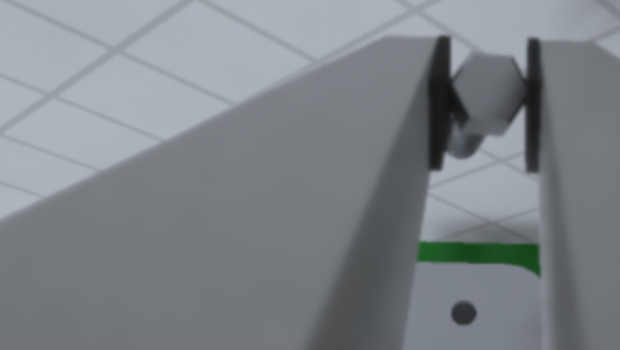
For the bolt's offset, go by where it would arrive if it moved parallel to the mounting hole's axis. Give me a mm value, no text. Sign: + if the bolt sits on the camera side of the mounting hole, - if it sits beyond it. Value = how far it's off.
-1
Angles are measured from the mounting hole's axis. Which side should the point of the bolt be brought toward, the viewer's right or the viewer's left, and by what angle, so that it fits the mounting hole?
The viewer's right, 9°
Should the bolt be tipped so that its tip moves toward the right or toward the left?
Its tip should move toward the right.
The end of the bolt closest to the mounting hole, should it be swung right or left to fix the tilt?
It should be swung right.
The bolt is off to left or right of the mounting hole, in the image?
Right
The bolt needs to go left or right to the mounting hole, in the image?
Left
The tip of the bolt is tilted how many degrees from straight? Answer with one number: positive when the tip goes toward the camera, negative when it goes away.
-15°
